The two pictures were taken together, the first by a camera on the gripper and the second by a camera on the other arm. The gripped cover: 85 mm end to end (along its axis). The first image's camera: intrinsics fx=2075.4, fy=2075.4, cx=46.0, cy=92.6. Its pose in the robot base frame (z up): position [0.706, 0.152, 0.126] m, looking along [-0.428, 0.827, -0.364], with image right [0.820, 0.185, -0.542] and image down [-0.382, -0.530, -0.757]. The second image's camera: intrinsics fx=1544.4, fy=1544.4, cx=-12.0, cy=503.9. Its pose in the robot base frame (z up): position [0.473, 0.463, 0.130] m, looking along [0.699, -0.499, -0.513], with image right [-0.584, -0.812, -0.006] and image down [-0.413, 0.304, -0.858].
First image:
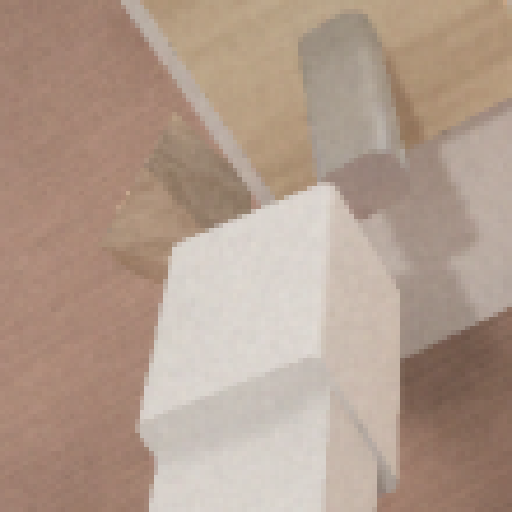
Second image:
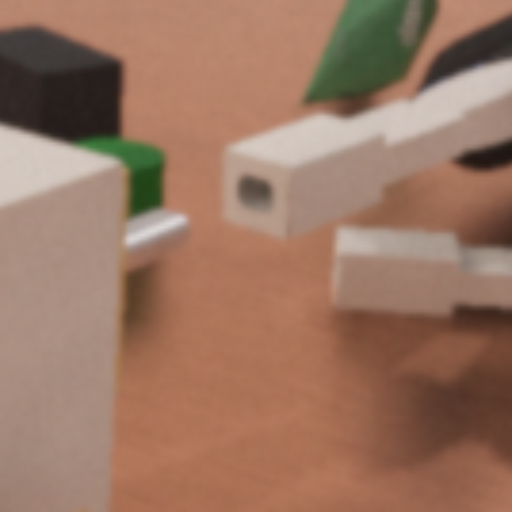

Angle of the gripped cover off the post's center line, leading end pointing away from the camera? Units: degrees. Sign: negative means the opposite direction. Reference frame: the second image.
6
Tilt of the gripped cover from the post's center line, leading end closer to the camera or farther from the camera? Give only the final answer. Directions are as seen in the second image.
farther
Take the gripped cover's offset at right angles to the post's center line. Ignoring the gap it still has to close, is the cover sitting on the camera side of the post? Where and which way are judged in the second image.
Yes
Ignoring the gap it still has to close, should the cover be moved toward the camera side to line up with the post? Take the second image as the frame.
No
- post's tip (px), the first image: (364, 187)
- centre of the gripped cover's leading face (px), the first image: (286, 272)
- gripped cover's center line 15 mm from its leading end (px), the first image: (274, 383)
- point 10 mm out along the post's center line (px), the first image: (374, 247)
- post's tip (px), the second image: (170, 229)
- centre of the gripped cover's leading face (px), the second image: (255, 194)
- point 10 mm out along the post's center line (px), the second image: (208, 213)
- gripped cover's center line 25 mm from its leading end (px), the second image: (354, 156)
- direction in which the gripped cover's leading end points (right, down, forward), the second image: [-0.77, 0.36, -0.52]
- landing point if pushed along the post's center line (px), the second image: (202, 215)
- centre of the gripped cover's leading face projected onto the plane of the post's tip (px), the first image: (277, 187)
